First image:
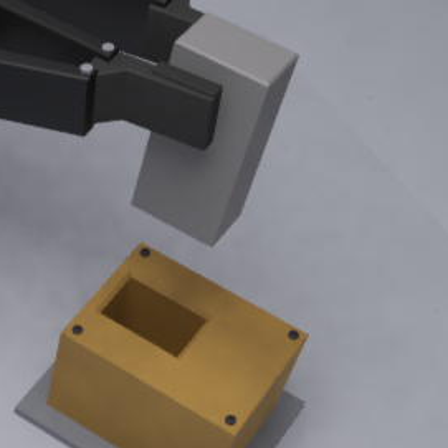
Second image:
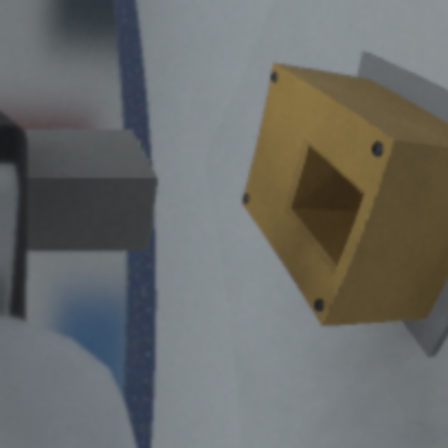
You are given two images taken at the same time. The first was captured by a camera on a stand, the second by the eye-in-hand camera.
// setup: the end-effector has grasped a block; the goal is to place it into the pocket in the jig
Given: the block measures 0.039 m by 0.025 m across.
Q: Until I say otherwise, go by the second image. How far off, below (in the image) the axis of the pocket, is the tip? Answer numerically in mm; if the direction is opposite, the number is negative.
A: -2.0

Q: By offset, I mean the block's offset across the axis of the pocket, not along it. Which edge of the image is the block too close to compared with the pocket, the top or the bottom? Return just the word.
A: top

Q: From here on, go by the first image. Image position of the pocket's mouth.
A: (154, 313)

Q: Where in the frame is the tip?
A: (185, 211)

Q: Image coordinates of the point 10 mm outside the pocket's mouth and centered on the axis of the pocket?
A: (158, 300)

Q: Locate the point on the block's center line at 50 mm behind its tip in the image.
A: (215, 117)

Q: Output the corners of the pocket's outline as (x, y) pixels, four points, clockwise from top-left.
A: (131, 274), (208, 317), (178, 355), (100, 310)

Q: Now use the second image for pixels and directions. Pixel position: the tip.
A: (141, 185)

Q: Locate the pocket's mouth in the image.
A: (319, 202)

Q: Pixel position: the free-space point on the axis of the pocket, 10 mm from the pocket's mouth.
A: (298, 201)

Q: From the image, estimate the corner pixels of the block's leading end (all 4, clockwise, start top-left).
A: (134, 132), (158, 179), (149, 246), (128, 191)

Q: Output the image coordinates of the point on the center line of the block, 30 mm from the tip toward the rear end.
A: (52, 186)

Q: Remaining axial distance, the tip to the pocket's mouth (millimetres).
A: 71.2 mm

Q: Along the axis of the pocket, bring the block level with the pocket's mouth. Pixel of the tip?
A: (320, 196)

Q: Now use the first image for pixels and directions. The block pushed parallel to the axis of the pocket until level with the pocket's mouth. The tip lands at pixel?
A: (153, 317)
